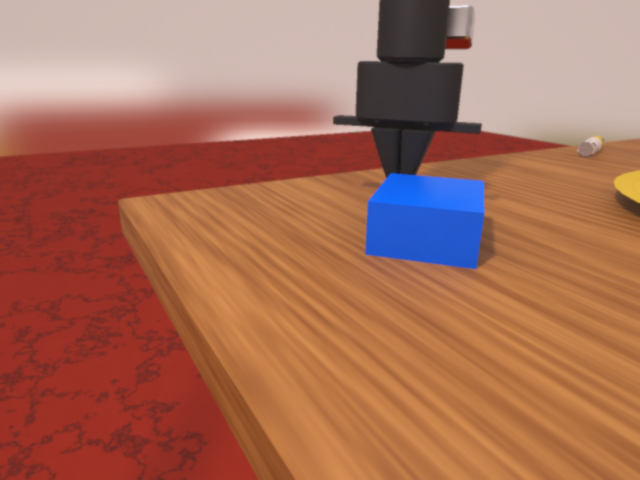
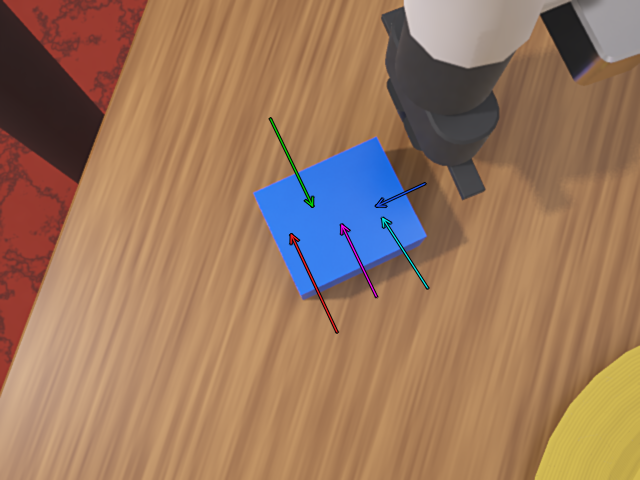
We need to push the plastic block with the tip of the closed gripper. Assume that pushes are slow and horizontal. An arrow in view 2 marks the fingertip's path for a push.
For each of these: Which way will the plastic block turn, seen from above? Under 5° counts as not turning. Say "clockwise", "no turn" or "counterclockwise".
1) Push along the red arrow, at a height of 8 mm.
clockwise
